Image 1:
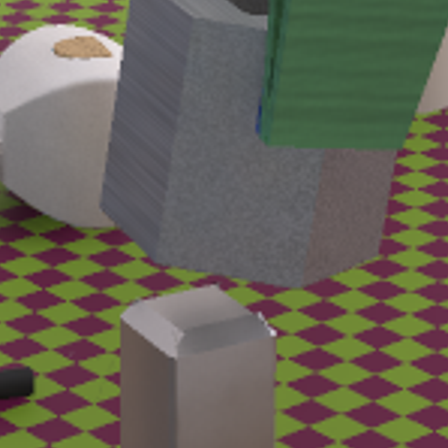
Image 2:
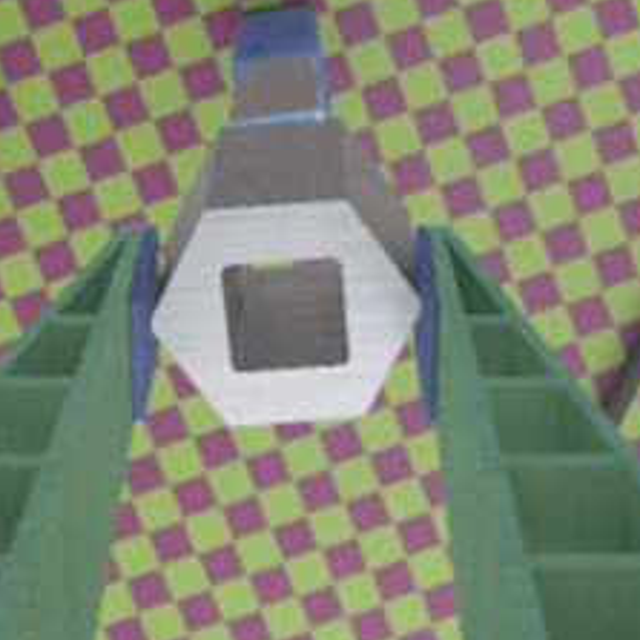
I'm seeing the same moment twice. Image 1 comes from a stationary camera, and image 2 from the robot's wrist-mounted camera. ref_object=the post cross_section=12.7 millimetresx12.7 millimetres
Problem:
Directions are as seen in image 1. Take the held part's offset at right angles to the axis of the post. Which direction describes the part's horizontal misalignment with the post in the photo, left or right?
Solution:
Right
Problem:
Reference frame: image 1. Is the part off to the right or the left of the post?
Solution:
It's off to the right.
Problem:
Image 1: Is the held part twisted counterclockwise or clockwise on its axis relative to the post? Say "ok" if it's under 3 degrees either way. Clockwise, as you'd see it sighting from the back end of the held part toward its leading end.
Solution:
clockwise
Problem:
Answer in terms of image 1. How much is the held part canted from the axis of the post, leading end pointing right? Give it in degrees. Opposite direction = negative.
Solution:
-9
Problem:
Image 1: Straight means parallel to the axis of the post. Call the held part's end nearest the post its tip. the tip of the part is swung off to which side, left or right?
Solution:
left
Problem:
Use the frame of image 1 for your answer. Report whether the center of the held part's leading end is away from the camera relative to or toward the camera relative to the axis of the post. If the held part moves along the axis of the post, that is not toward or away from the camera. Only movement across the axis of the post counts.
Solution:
away
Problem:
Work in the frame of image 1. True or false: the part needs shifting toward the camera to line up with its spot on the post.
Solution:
True
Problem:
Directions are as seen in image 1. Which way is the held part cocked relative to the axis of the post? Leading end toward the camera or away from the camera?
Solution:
toward
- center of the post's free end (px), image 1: x=197, y=307
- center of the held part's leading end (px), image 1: x=238, y=234
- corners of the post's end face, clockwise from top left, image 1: x=130, y=299, x=216, y=280, x=265, y=315, x=177, y=335
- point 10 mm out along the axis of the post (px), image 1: x=197, y=218
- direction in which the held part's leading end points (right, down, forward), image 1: [-0.16, 0.94, 0.30]
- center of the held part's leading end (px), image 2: x=290, y=217
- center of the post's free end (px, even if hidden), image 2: x=282, y=166
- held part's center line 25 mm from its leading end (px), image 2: x=286, y=310
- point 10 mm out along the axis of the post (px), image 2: x=282, y=185
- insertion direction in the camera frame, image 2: [-0.02, -0.16, 0.99]
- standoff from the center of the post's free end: 7.2 mm
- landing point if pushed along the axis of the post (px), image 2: x=289, y=203
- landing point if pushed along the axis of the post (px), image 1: x=237, y=297
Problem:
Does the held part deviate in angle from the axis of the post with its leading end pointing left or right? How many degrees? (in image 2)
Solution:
right, 1 degree
